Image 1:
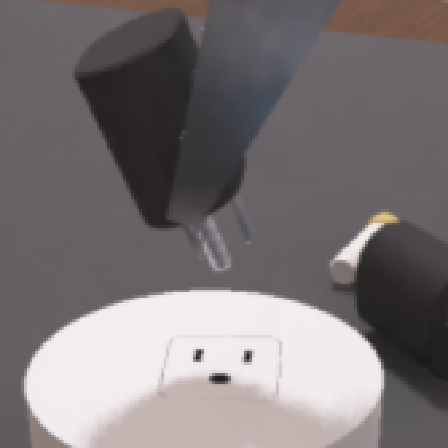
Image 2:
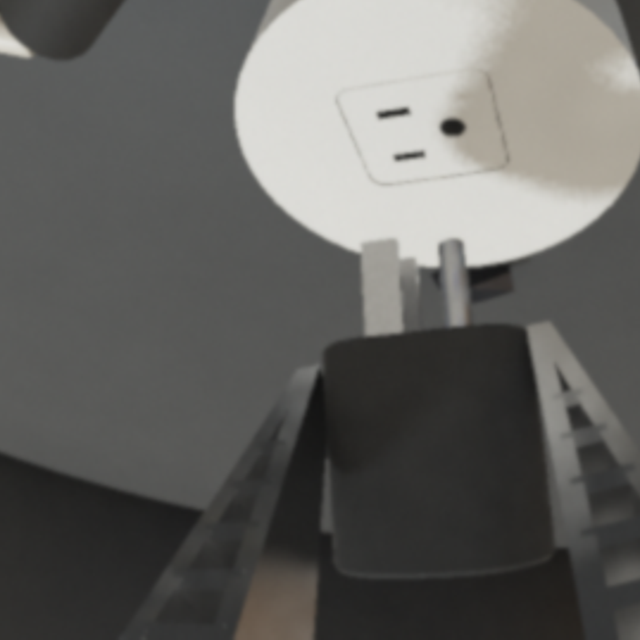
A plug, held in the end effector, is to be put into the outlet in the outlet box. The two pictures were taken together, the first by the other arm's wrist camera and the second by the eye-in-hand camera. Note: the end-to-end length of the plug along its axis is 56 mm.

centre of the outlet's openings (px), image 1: (221, 366)
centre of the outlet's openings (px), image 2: (425, 131)
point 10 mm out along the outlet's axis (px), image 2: (422, 166)

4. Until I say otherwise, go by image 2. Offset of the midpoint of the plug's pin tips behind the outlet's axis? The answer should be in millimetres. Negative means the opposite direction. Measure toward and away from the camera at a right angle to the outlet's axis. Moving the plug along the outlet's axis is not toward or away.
-1

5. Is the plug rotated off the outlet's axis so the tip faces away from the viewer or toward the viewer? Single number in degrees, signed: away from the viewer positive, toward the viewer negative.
-20

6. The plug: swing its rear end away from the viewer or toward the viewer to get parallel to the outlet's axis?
toward
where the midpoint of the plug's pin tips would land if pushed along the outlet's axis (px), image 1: (226, 367)
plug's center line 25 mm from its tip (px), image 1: (183, 162)
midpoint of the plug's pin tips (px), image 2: (417, 246)
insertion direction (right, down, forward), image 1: [0.03, 0.87, 0.49]
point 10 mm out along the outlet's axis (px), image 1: (221, 331)
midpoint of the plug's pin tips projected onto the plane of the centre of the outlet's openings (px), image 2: (426, 126)

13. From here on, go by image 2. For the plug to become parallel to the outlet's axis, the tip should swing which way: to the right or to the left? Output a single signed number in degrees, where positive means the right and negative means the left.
8

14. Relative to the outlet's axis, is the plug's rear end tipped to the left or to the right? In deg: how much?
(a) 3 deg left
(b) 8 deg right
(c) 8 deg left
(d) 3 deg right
b
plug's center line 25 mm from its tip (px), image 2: (429, 386)
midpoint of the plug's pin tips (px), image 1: (225, 254)
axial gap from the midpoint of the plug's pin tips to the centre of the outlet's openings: 31 mm
